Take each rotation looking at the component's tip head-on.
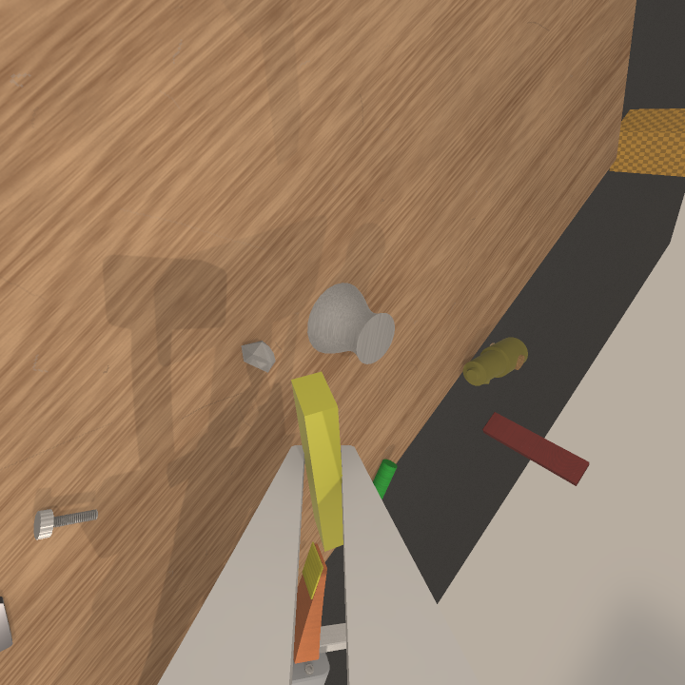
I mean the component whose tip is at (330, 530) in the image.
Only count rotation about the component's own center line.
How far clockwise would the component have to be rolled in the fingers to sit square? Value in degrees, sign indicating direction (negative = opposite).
-18

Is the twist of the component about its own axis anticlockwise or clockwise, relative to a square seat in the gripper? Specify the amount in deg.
clockwise, 18°
